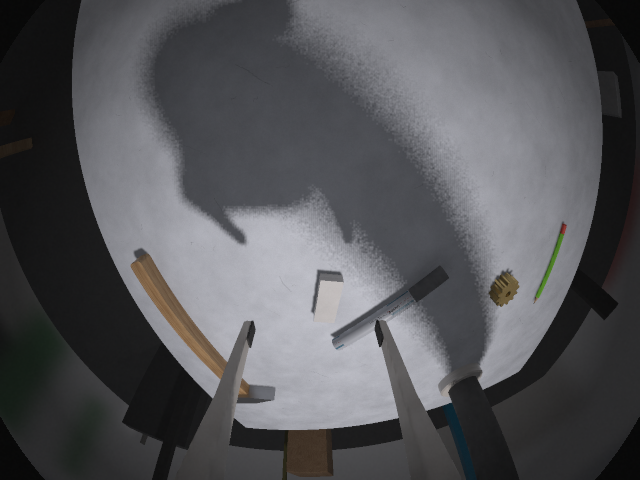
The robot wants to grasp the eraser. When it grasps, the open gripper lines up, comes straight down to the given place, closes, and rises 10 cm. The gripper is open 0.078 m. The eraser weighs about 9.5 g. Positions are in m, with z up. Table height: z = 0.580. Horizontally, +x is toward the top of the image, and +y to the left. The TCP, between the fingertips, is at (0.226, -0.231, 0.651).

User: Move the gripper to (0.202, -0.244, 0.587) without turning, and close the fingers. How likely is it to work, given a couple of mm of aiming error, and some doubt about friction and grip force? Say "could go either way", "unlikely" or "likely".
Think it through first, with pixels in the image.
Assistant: Open fingertips: (286, 293) and (369, 292)
Their height above the table: 0.007 m
Way in: clear.
The fingers overlap it by 0.004 m from their tips.
Width at the pads: 0.021 m
Once gripped, the pads press on it about 5° from head-on.
Weight: about 9.5 g
Center of mass: (327, 299), 0.008 m horizontally from the middle of where it's gripped
The pads can hold that.
Answer: likely
